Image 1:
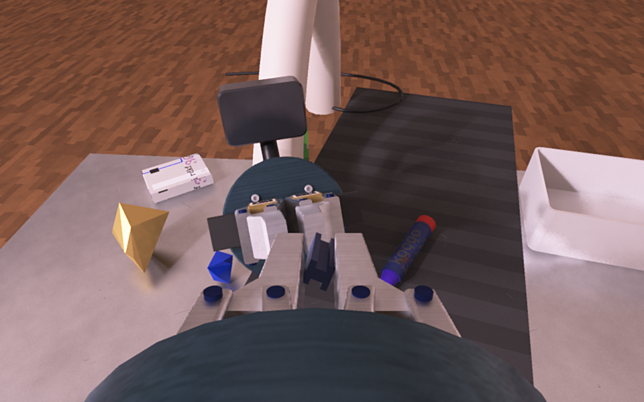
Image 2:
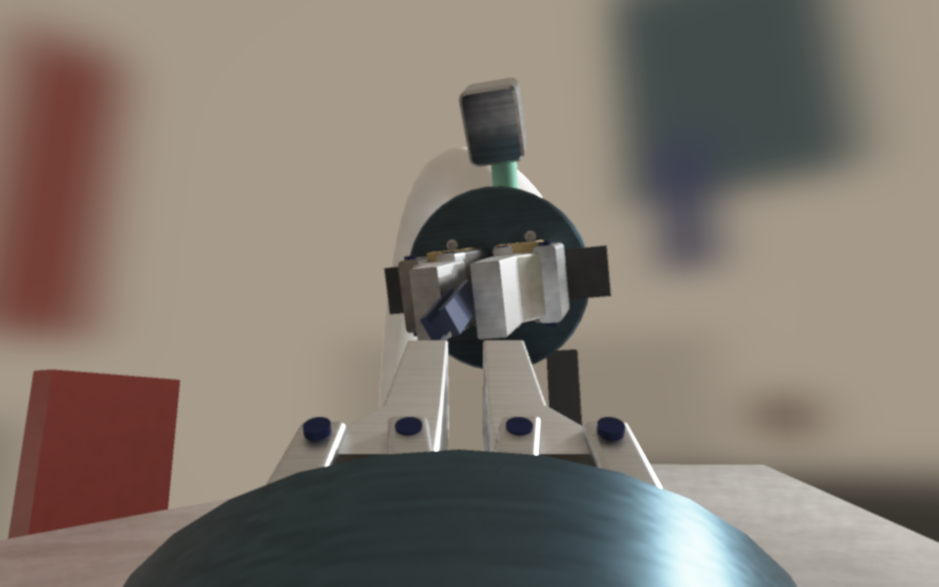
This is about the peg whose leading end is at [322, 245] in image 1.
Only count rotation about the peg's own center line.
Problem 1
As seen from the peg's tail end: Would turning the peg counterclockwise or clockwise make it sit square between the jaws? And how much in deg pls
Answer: Counterclockwise, 21°

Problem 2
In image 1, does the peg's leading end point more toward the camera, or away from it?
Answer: Away

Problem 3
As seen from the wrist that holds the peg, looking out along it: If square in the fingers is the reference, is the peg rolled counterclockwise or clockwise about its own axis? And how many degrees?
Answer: Clockwise, 21°
